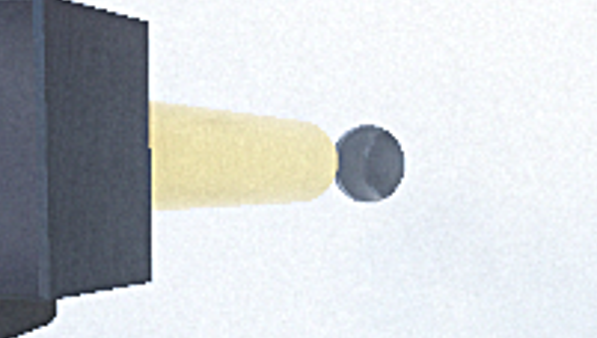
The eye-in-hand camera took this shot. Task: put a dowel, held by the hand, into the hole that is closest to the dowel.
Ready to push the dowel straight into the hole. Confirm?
Yes. It's lined up and straight, so guide it straight in.

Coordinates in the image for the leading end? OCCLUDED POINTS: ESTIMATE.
(302, 161)

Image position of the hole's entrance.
(367, 164)

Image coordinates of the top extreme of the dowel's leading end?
(303, 132)

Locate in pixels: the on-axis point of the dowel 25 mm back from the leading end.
(221, 158)

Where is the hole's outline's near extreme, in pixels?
(405, 165)

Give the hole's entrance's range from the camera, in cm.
18.4 cm

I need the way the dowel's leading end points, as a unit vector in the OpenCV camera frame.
[0.21, -0.08, 0.97]

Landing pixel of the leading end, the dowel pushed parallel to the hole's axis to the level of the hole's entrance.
(367, 164)

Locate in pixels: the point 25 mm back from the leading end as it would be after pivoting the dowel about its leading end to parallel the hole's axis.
(221, 158)
